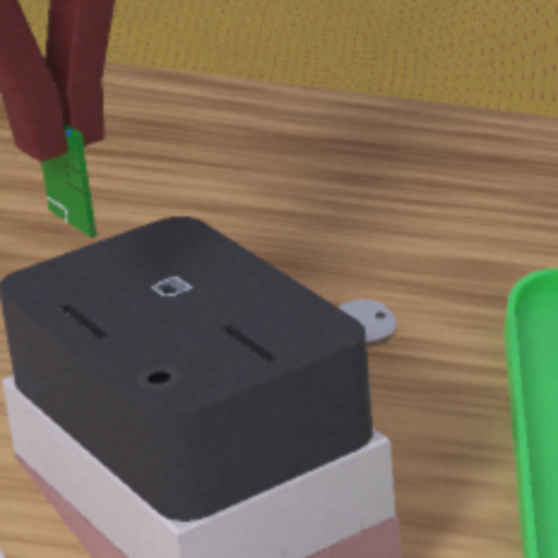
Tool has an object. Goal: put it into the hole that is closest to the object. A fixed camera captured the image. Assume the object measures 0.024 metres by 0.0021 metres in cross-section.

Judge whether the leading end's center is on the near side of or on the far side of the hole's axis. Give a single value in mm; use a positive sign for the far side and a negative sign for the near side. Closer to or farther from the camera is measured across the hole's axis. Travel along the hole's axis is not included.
1.6

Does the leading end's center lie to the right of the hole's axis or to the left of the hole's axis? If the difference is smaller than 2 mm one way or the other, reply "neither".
neither

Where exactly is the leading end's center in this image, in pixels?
(72, 223)

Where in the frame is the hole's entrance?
(84, 319)

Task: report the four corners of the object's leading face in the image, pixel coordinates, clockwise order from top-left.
(48, 211), (55, 208), (97, 236), (90, 238)

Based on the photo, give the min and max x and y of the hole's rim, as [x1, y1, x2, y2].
[59, 302, 109, 337]

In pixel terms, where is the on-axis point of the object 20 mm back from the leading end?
(62, 160)

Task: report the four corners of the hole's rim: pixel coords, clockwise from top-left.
(59, 305), (68, 302), (109, 334), (100, 337)

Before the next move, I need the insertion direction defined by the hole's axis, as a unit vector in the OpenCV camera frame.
[0.07, 0.88, 0.48]

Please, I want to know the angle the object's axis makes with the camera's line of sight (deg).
64 deg

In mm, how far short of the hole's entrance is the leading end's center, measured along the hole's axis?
30.5 mm

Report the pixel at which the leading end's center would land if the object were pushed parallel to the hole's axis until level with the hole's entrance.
(86, 316)
